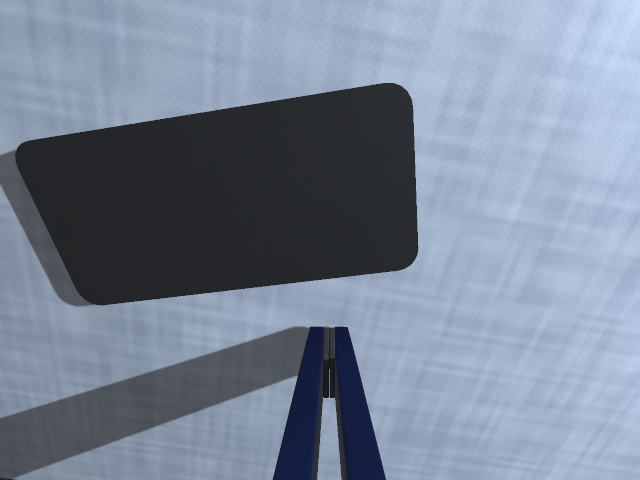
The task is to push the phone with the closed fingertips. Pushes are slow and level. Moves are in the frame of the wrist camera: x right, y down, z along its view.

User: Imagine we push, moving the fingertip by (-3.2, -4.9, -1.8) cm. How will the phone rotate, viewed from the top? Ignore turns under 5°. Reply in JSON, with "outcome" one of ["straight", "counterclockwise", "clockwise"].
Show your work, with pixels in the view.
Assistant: The push goes from (328, 346) to (248, 237).
In the view, it goes mostly up.
The center of mass is at (227, 206).
The push's line passes through the center of mass.
Pushing up, through the center of mass, slides it with almost no turn.
Answer: {"outcome": "straight"}

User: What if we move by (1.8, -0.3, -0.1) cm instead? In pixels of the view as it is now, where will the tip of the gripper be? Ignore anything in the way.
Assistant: (369, 340)

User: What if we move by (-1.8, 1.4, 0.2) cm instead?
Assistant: (289, 375)
